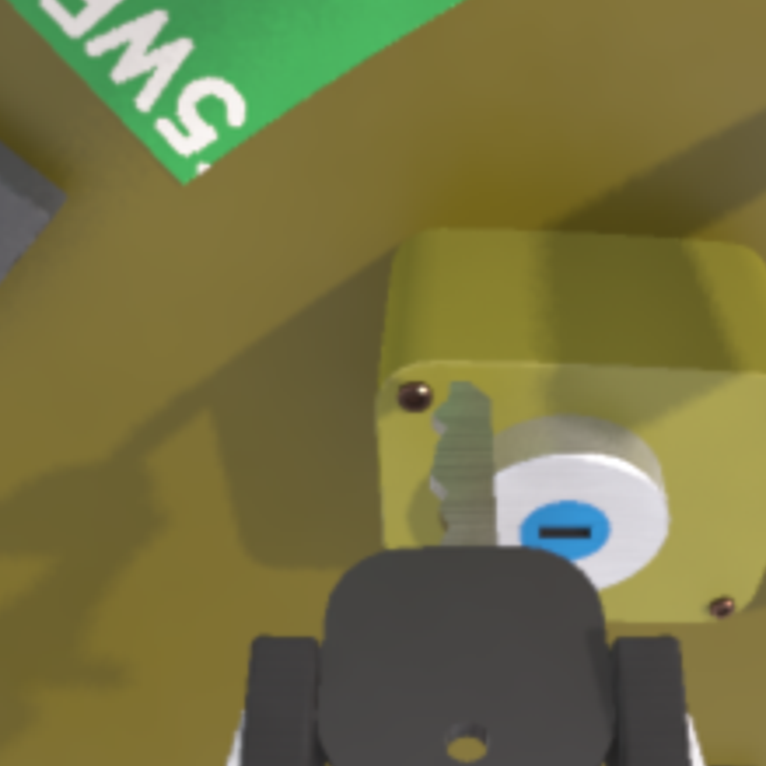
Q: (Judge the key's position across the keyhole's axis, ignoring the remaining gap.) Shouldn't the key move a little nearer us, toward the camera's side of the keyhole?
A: No
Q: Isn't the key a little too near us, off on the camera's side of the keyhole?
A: Yes
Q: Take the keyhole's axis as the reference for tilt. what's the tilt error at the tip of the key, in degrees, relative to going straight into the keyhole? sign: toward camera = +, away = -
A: +4°
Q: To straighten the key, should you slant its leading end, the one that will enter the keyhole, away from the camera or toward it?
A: away
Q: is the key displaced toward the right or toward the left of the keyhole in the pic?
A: toward the left
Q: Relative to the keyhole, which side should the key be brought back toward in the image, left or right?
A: Right
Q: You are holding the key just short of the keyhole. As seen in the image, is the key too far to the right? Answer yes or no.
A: No
